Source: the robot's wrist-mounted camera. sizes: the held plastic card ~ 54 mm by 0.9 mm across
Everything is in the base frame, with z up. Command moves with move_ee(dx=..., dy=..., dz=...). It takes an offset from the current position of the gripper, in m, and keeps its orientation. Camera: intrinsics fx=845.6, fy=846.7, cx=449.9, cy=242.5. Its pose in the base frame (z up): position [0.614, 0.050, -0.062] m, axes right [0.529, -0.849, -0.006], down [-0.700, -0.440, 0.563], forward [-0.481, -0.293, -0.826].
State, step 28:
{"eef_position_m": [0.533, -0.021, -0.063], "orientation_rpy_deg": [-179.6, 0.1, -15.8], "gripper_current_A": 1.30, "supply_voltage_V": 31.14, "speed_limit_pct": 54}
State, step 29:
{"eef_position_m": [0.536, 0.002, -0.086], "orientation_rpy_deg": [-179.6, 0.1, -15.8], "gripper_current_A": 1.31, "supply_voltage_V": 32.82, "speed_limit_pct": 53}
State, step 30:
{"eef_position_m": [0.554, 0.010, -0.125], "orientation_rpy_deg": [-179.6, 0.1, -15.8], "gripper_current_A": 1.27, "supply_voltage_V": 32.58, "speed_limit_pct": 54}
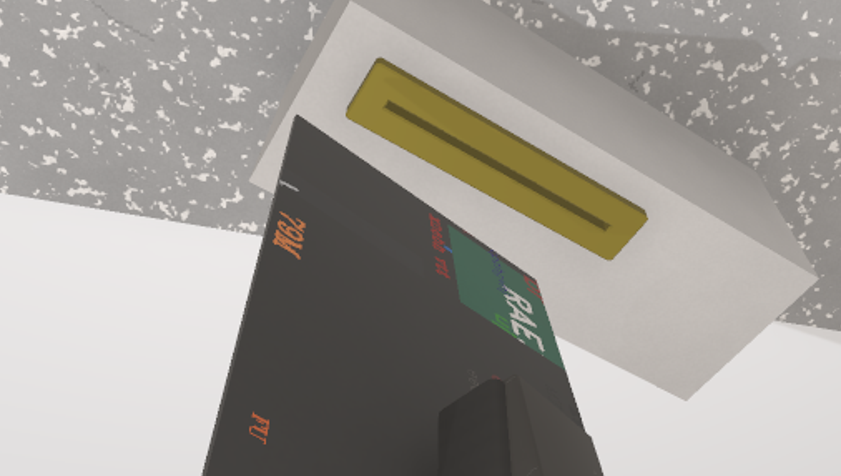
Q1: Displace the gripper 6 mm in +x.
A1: move_ee(dx=0.006, dy=0.000, dz=0.000)
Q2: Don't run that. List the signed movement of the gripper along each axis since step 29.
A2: [0.018, 0.008, -0.039]
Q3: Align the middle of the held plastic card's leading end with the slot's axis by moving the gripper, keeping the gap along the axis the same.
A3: move_ee(dx=0.003, dy=-0.017, dz=0.000)
